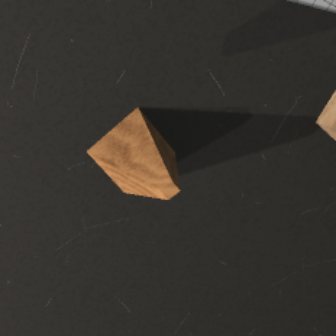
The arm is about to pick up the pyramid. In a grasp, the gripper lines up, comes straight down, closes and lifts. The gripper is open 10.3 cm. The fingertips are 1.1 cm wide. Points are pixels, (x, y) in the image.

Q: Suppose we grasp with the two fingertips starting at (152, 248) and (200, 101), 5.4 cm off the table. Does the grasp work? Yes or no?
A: No
